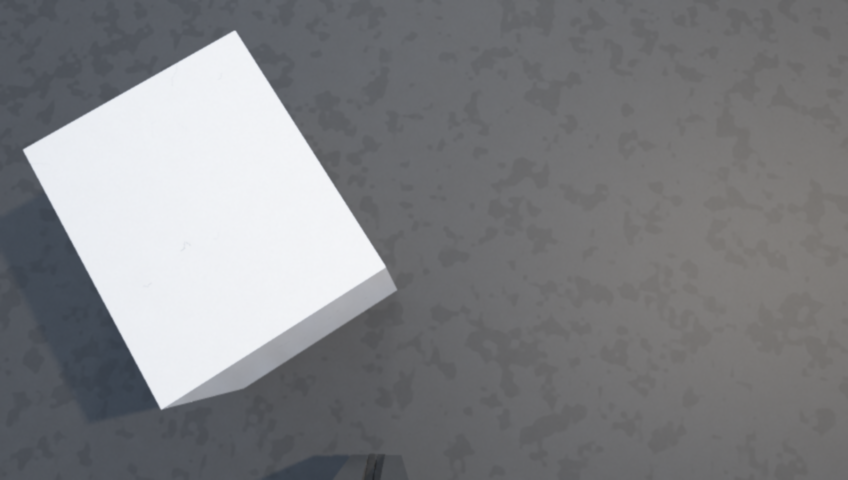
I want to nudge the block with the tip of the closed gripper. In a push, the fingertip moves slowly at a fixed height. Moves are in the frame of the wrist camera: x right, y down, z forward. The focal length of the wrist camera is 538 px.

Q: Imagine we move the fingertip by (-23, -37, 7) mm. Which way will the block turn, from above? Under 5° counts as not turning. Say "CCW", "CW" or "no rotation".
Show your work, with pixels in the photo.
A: The push goes from (377, 471) to (282, 300).
In the photo, it goes mostly up.
The center of mass is at (239, 231). Projected to the push's height, it's at (254, 240).
The push's line passes through the center of mass.
Pushing up, through the center of mass, slides it with almost no turn.
Answer: no rotation
